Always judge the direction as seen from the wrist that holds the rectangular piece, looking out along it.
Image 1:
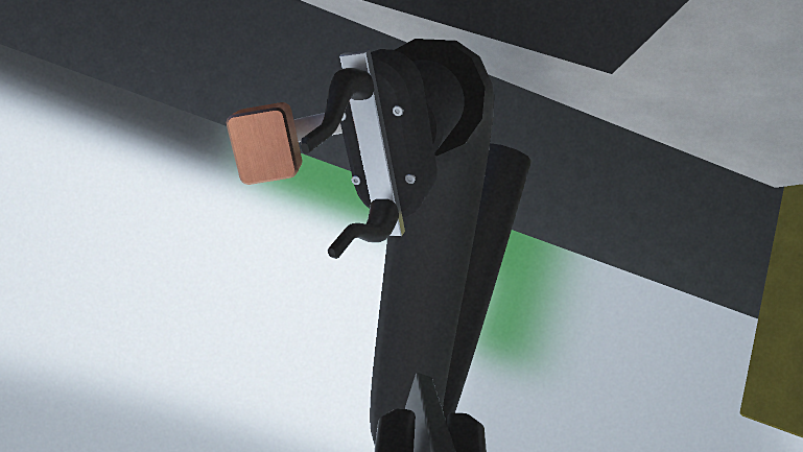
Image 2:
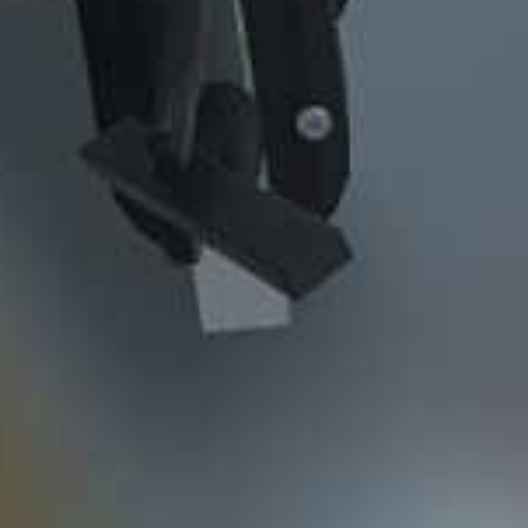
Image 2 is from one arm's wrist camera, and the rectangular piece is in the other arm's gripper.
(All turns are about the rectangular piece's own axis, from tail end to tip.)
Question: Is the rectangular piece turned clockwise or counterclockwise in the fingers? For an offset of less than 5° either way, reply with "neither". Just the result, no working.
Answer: clockwise

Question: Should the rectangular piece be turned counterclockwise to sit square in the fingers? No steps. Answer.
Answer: yes
